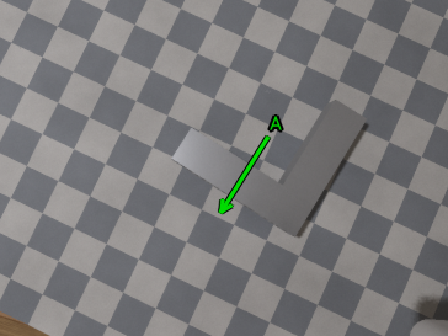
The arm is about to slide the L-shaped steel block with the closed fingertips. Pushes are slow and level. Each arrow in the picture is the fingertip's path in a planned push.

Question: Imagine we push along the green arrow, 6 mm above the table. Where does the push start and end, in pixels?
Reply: From [267, 137] to [221, 211]

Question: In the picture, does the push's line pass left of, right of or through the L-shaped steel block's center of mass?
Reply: Left of it

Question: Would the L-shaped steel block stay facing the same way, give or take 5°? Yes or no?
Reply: No
